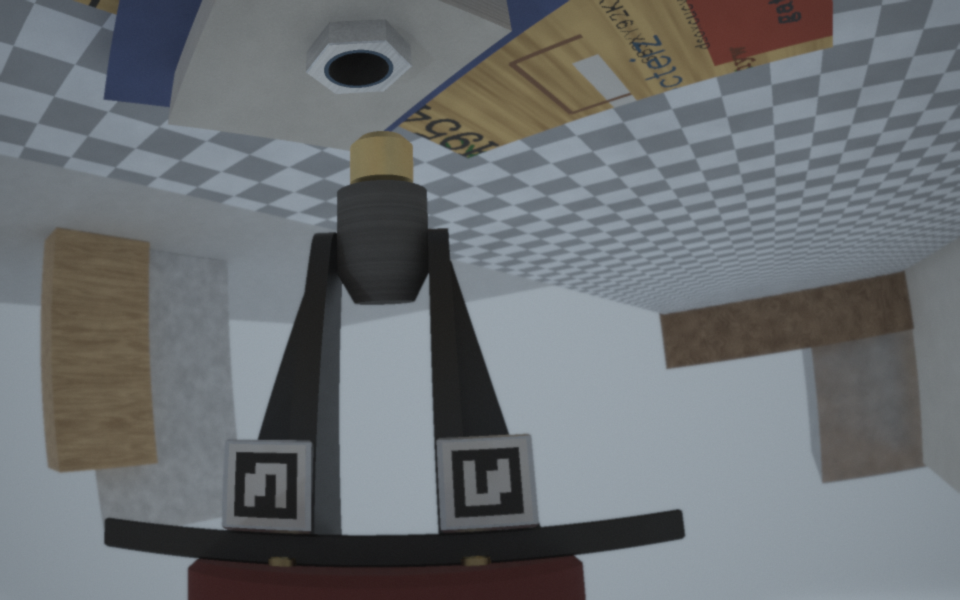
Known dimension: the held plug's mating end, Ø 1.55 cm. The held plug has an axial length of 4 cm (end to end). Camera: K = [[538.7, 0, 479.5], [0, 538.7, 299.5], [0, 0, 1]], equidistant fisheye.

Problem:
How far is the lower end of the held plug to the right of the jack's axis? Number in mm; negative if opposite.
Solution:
+5.3
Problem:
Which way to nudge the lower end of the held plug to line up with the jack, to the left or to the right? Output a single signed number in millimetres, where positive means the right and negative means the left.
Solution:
-5.3
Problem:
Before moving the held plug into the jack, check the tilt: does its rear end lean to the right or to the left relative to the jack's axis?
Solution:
Left
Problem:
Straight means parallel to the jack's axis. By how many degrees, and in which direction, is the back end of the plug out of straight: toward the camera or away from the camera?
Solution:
5°, away from the camera
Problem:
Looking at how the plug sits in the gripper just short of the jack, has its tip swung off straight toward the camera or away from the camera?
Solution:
Its tip has swung 5° toward the camera.
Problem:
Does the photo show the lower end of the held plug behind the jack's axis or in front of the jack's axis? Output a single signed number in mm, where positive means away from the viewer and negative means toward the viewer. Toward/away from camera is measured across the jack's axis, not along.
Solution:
+0.2
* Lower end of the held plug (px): [381, 139]
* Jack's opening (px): [358, 69]
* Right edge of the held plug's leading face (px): [403, 138]
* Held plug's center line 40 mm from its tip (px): [384, 301]
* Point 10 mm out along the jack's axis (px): [359, 101]
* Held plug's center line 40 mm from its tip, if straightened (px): [391, 298]
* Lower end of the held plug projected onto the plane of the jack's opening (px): [378, 69]
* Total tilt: 6°
